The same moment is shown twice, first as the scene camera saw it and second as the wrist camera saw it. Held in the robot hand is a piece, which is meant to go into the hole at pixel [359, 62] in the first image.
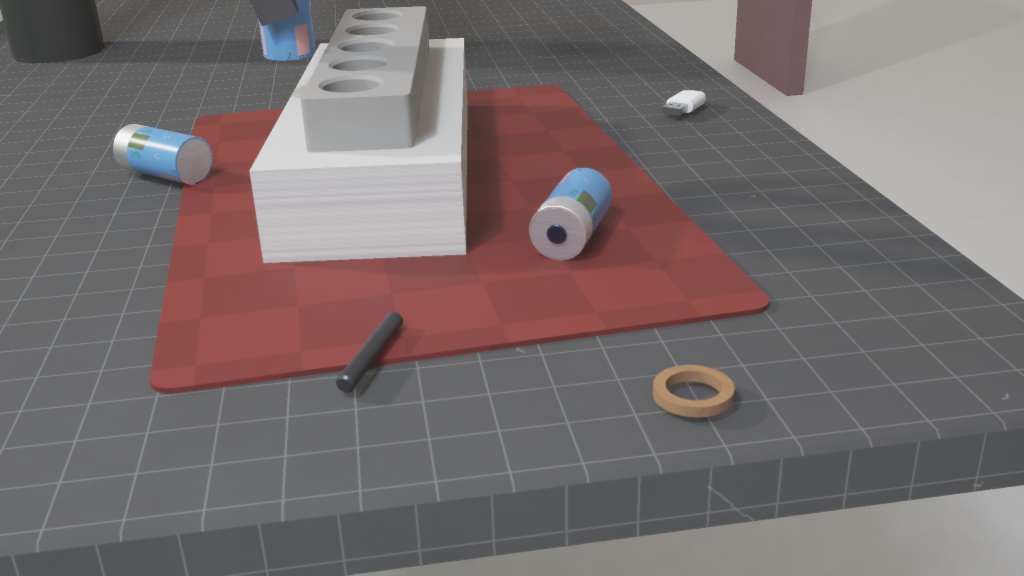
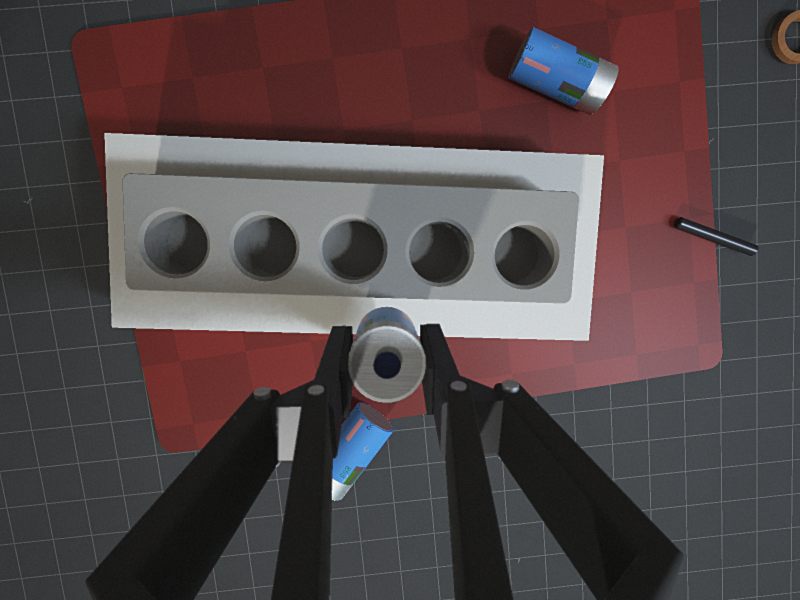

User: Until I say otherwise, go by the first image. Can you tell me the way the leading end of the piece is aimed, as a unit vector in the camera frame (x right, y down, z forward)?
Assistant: [0.03, 0.90, 0.44]

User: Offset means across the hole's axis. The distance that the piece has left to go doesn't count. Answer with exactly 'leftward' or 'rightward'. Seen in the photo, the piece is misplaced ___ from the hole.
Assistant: leftward

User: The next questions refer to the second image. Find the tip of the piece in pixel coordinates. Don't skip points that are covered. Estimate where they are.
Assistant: (386, 335)

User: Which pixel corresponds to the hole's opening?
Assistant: (439, 252)

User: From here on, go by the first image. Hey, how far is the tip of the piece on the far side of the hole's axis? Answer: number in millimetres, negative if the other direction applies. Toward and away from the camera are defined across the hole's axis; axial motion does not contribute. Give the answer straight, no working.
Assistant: 27.4

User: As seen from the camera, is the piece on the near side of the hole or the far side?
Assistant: far

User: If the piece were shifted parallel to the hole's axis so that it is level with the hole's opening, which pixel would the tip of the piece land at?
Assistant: (289, 55)

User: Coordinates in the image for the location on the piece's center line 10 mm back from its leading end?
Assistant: (287, 34)

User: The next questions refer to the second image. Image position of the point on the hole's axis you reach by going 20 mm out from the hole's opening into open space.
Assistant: (446, 252)

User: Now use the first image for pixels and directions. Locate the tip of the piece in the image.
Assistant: (289, 54)

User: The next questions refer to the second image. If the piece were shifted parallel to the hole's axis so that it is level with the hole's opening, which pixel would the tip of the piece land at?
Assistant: (386, 335)

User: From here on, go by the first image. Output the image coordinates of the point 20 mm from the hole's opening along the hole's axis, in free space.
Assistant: (355, 21)

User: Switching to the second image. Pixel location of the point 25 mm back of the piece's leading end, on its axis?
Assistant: (386, 348)
